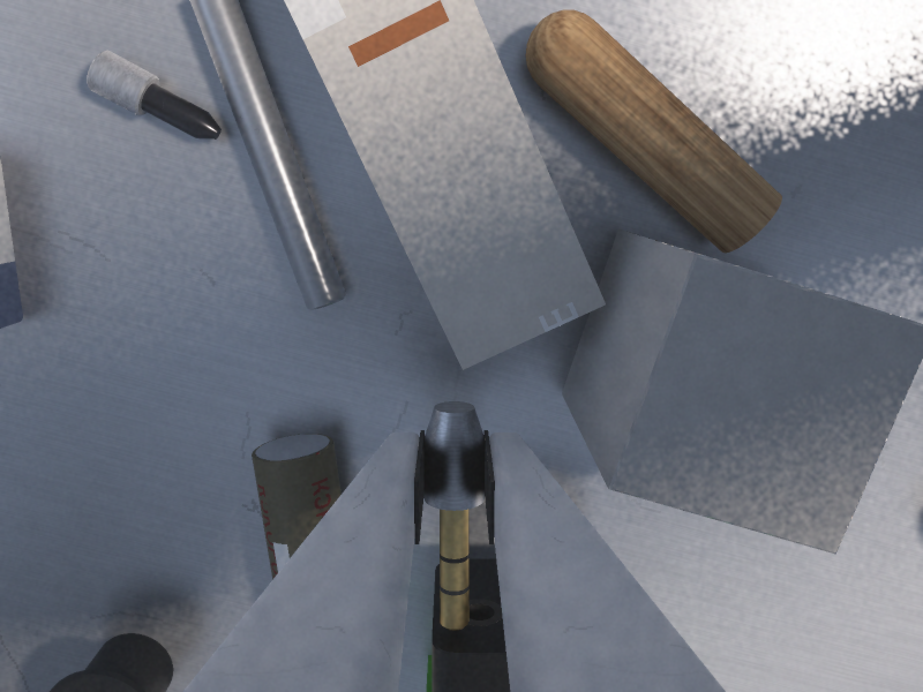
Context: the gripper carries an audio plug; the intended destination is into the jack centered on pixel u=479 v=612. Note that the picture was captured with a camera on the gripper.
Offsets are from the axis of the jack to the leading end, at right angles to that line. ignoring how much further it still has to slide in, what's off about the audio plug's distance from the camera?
it's too close
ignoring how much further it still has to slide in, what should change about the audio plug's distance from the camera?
make it farther
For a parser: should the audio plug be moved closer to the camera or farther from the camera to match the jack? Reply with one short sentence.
It should be moved farther from the camera.
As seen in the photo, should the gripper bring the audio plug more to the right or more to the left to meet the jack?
It should bring it more to the right.
